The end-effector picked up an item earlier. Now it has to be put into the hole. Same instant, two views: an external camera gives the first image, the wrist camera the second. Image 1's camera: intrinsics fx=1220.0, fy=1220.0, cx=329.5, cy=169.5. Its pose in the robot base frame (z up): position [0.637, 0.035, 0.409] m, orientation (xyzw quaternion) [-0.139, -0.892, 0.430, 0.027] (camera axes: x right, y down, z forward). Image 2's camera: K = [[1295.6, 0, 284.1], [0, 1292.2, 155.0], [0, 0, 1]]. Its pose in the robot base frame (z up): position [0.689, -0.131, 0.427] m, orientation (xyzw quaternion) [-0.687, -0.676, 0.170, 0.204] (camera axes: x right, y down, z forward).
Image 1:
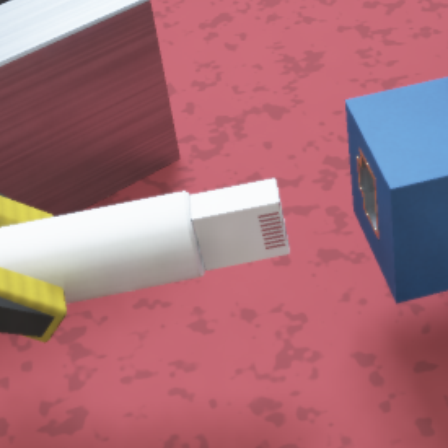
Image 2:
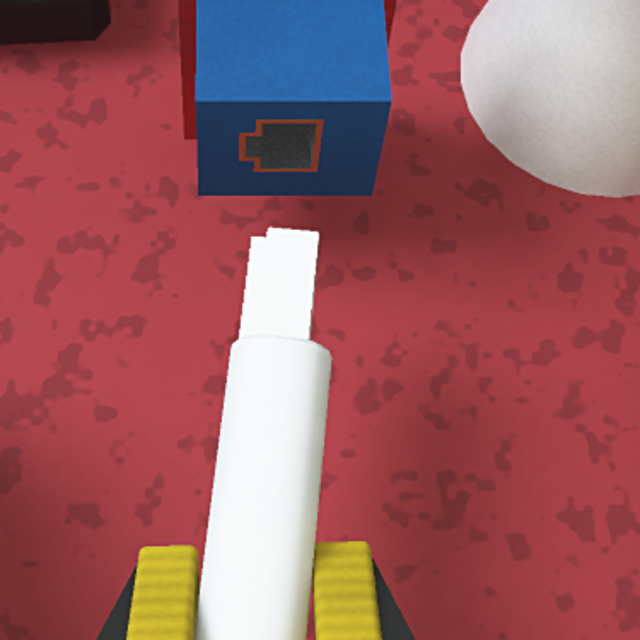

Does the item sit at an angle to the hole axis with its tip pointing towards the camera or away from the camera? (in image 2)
Towards
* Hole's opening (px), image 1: (369, 194)
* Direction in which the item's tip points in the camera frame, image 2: [0.10, -0.88, 0.46]
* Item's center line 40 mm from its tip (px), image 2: (260, 552)
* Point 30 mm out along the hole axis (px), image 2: (294, 346)
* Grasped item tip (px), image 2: (293, 246)
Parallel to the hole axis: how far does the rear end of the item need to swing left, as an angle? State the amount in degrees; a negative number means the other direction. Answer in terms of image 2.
-8
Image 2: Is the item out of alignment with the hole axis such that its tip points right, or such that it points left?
Right
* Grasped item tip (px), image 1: (282, 216)
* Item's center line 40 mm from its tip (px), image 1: (52, 262)
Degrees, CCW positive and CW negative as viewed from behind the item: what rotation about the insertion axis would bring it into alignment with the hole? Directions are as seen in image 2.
-3°
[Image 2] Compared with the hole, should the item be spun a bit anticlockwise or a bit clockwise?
clockwise
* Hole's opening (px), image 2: (287, 146)
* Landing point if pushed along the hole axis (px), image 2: (290, 146)
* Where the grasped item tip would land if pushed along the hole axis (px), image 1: (370, 195)
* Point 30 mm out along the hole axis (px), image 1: (200, 234)
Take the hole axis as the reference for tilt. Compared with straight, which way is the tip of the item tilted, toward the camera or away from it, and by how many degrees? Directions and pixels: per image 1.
Toward the camera, 8°
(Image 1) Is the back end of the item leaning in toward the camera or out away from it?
away
